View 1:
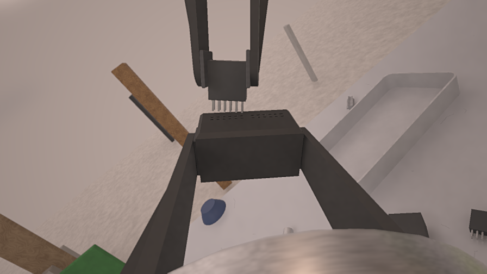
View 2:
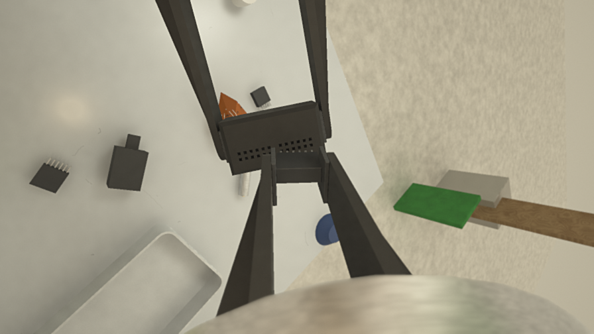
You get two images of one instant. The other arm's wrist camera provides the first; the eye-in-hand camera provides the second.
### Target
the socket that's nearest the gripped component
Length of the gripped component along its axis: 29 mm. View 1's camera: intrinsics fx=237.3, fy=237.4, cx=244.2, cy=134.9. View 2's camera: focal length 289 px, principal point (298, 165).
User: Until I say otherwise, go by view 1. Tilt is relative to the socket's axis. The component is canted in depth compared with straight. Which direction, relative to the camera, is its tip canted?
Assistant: Toward the camera

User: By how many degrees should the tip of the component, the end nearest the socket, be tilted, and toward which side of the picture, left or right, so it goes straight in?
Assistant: 3° to the right

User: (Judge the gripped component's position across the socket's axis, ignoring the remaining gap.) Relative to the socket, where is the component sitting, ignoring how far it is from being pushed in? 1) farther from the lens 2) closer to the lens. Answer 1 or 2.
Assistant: 1

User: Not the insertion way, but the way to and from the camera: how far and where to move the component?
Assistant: 4.8 mm closer to the camera

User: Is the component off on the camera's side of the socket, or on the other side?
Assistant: the other side
